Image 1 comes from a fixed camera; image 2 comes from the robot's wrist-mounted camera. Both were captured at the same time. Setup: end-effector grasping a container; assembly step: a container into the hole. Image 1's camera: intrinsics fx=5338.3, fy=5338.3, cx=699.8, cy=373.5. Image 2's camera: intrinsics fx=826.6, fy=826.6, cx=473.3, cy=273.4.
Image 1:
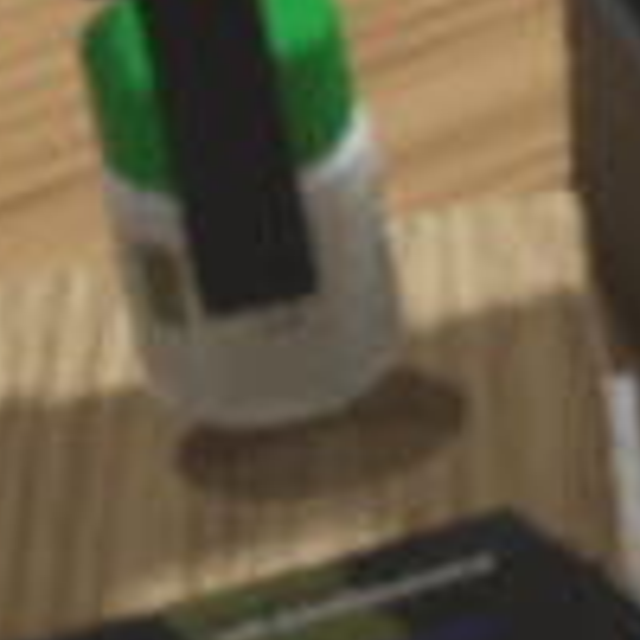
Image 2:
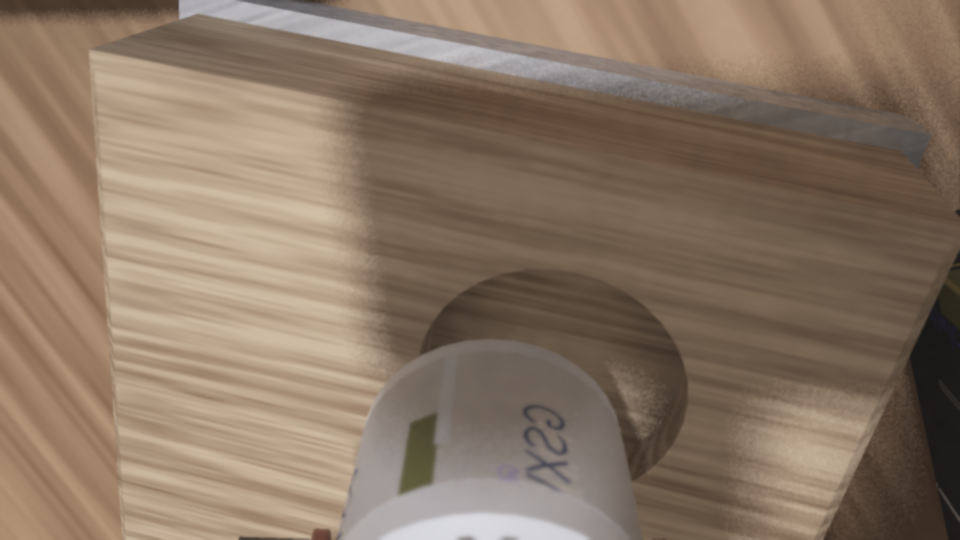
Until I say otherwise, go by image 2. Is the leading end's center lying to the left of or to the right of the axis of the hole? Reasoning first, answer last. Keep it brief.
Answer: Leading end at [492, 438], hole at [548, 391]
Gap along the axis ≈ 6.3 mm
Pushed straight in, it lands at [500, 405]
Its miss has a component of 43.1 px to the left
Scale that way ≈ 8.71 px/mm
Offset = 43.1 / 8.71 = 4.9 mm
Answer: Left
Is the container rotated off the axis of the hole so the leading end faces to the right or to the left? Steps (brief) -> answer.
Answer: Leading end at [492, 438]
10 mm back along its center line: [490, 500]
If it were straight, that would be at [475, 499]
The difference has a component of 15.3 px to the right
At about 10.11 px/mm, that's 15.3 / 10.11 = 1.5 mm
Its back end leans asin(1.5 / 10) = 9° that way, so its leading end points to the left
Answer: Left
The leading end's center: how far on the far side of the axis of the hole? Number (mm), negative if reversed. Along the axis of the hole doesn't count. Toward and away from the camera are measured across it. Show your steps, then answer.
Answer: Image 2: leading end at [492, 438], hole at [548, 391]
Image 1: leading end at [277, 363], hole at [321, 432]
Let g be the gap along the axis, d the offset away from image 2's camera, and s the offset to the right in image 2
s ≈ -5.0 mm
In image 2 it looks 6.2 mm out along the axis: 0.57 g + 0.82 d + 0.04 s = 6.2
In image 1 it looks 7.9 mm out along the axis: 0.91 g + 0.05 d - 0.41 s = 7.9
Solving: g = 6.2 mm, d = 3.5 mm
Answer: 3.5
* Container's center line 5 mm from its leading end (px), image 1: [269, 324]
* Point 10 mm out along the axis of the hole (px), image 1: [302, 346]
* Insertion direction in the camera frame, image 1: [0.16, 0.89, 0.42]
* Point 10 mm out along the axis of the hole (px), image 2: [538, 445]
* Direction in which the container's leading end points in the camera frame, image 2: [0.03, -0.44, 0.90]
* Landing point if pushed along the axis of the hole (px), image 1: [289, 417]
